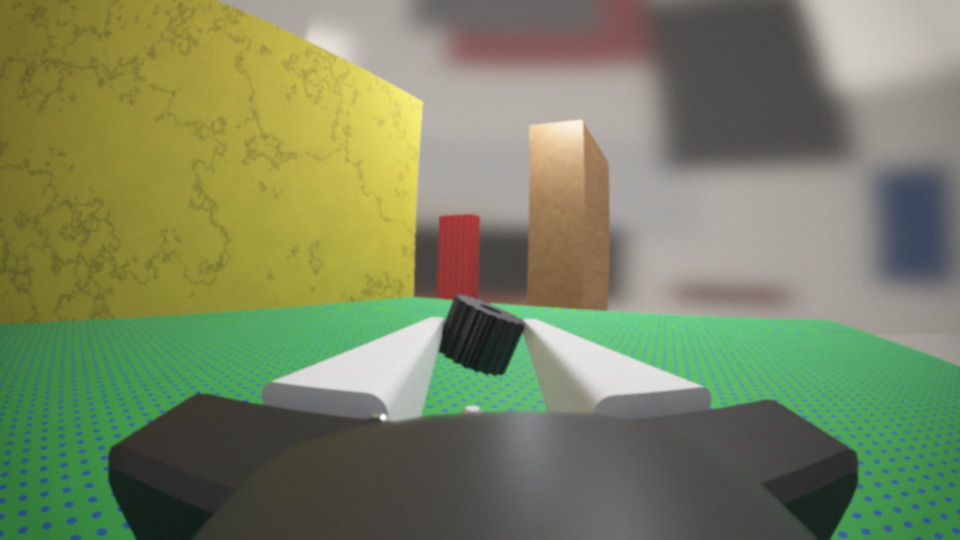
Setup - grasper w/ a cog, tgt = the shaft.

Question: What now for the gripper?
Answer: Tilt the cog's rear end 20° to the left and 2° away from the viewer, pivoting on its bottom. Move the cog 1 mm to the right and 5 mm toward the viewer. Then slide it straight on.
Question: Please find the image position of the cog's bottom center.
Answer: (470, 358)
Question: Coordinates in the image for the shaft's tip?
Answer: (472, 408)
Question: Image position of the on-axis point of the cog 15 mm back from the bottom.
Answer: (483, 326)
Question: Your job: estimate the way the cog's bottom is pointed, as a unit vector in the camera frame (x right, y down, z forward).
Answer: [-0.37, 0.93, 0.05]
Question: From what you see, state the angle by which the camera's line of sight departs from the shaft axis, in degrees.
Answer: 68
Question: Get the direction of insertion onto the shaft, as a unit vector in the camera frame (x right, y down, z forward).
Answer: [-0.03, 1.00, 0.01]
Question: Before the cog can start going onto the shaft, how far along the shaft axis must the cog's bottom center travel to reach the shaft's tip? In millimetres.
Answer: 21 mm
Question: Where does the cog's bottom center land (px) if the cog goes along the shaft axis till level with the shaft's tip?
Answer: (469, 404)
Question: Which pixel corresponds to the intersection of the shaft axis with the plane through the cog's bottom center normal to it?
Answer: (473, 361)
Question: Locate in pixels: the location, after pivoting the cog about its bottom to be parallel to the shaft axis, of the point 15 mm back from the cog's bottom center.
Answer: (471, 323)
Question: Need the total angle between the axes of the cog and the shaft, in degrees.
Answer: 21
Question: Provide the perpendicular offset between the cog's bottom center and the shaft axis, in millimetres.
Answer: 5
